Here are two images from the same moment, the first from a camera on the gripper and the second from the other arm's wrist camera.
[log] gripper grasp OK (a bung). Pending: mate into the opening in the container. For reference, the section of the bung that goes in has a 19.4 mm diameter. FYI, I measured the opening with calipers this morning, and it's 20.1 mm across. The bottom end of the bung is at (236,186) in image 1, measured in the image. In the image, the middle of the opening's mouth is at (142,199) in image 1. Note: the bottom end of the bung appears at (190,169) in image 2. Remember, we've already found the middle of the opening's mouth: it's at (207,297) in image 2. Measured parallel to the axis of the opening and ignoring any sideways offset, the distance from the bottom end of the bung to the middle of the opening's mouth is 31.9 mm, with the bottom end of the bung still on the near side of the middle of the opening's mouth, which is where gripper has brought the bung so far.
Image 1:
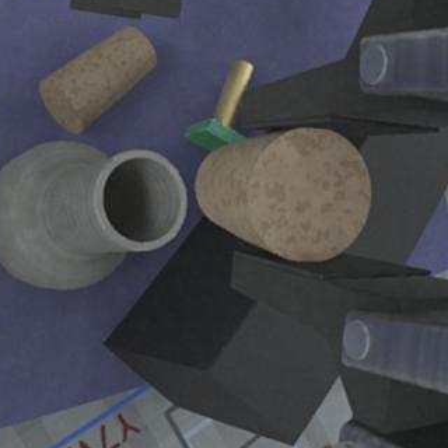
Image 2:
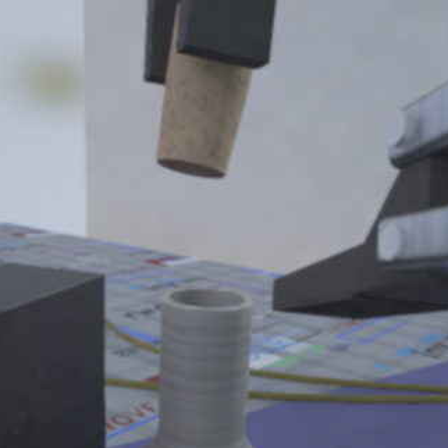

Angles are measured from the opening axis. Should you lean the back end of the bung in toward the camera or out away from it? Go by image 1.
away
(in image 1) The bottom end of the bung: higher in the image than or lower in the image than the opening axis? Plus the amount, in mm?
1.1 mm lower
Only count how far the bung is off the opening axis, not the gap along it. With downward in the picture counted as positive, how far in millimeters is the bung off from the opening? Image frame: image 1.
+1.1 mm
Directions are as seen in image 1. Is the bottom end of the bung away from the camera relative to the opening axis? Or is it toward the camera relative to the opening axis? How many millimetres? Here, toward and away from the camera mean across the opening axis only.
5.7 mm away
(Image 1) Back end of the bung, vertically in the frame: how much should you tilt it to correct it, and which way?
6°, up
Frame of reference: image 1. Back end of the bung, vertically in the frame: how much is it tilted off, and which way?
6°, down
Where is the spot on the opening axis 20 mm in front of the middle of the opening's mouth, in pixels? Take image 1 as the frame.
(182,191)
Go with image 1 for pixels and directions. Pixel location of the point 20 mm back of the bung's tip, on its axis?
(273,190)
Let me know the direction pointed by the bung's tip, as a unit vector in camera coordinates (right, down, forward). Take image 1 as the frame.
[-0.23, 0.04, 0.97]
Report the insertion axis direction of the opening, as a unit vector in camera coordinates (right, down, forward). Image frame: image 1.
[-0.44, 0.18, 0.88]
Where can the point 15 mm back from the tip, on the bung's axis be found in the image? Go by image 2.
(203,106)
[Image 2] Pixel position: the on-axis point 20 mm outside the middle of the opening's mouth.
(211,219)
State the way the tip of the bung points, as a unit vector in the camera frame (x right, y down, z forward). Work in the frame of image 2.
[-0.19, 0.98, 0.07]
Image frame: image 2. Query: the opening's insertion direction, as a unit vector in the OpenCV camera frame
[-0.04, 0.96, 0.29]
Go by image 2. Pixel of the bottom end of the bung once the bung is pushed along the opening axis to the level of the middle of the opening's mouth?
(186,299)
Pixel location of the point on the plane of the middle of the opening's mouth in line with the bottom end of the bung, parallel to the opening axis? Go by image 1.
(165,199)
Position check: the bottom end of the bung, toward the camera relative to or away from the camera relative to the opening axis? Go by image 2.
toward
